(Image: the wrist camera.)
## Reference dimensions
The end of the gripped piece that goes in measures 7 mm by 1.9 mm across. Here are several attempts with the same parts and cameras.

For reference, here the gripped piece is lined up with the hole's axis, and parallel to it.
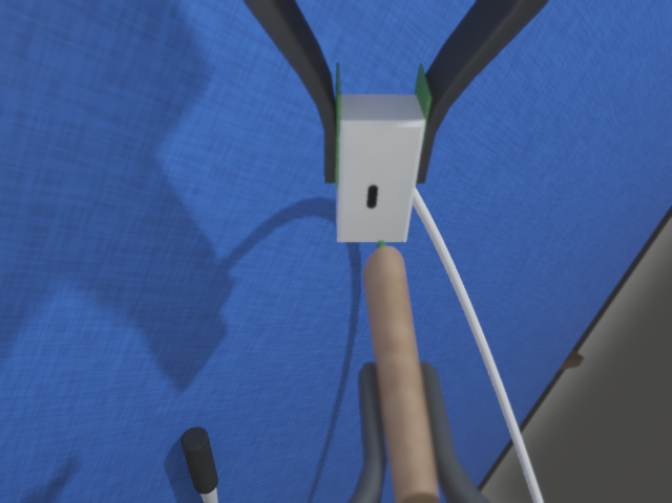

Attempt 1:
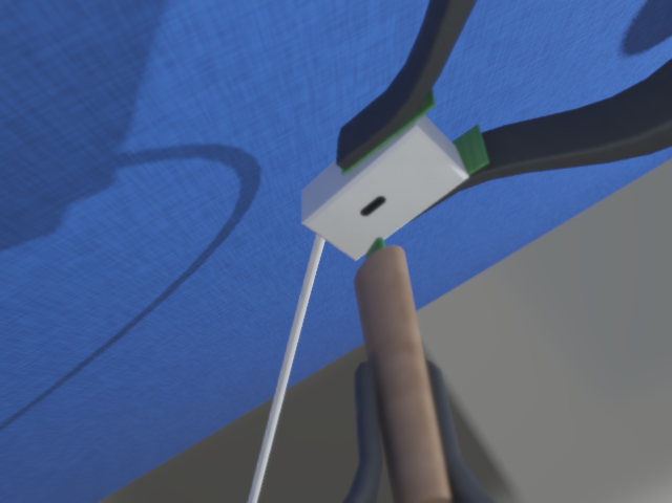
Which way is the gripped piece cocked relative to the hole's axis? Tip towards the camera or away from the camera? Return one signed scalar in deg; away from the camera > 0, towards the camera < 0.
-2
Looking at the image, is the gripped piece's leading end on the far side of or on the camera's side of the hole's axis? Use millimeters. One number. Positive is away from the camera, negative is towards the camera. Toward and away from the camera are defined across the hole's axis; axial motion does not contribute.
+0.9
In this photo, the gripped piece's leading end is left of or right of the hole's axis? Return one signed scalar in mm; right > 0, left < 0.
-1.2
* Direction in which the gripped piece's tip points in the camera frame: [-0.07, -0.70, 0.71]
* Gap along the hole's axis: 14.1 mm

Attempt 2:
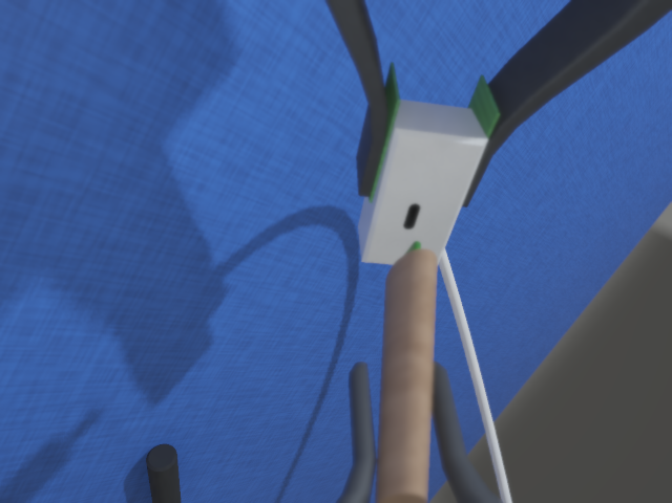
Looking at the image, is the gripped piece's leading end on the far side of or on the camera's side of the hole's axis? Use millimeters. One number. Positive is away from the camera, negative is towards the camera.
+3.8
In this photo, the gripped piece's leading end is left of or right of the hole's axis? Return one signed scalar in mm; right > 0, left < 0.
-1.8
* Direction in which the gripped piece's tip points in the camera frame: [0.15, -0.67, 0.73]
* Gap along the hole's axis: 7.5 mm

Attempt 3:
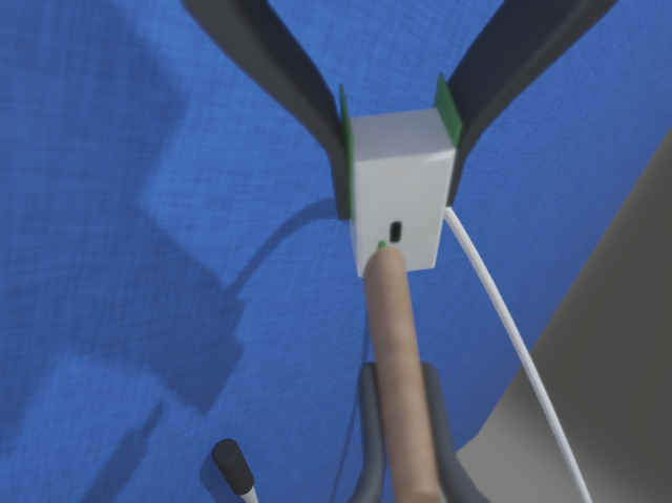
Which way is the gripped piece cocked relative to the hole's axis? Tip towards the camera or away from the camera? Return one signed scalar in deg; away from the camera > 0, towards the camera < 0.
+9
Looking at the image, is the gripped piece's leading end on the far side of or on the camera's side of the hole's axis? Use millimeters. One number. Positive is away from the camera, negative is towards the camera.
+1.9
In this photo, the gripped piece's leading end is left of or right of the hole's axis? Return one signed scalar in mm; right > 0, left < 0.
-4.5
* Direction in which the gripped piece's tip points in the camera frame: [-0.03, -0.67, 0.74]
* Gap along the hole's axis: 2.7 mm

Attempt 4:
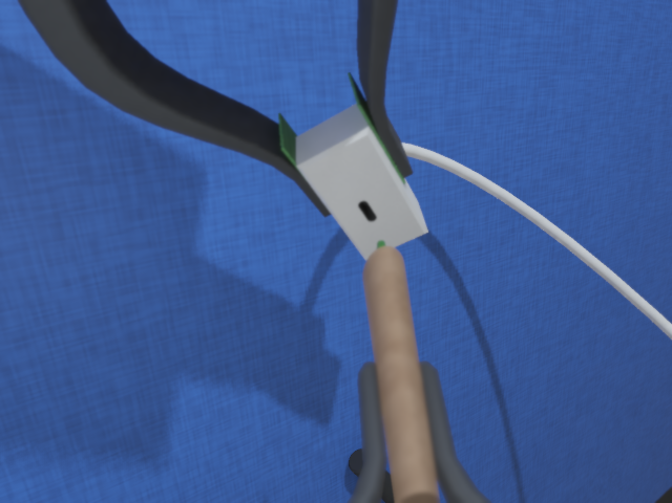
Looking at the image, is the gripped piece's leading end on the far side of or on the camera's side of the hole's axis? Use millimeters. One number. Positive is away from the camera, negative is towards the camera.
-3.6
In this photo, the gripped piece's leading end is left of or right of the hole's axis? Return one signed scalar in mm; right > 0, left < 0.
+1.1
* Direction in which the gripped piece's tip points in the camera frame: [-0.03, -0.67, 0.74]
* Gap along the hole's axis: 20.5 mm

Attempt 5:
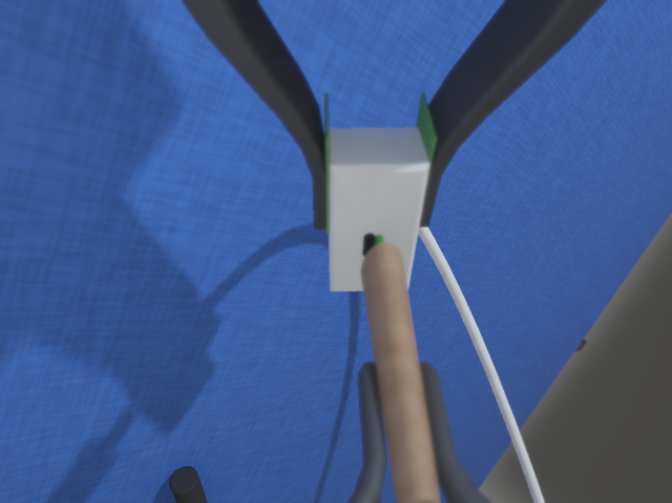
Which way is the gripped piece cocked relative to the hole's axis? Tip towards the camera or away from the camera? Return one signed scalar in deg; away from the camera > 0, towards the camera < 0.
-2
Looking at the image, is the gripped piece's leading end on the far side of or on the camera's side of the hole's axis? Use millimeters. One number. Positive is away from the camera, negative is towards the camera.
-0.8
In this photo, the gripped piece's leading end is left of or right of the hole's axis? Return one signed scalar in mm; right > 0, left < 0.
+2.2
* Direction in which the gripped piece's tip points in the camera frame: [-0.05, -0.72, 0.70]
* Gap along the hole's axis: 0.9 mm
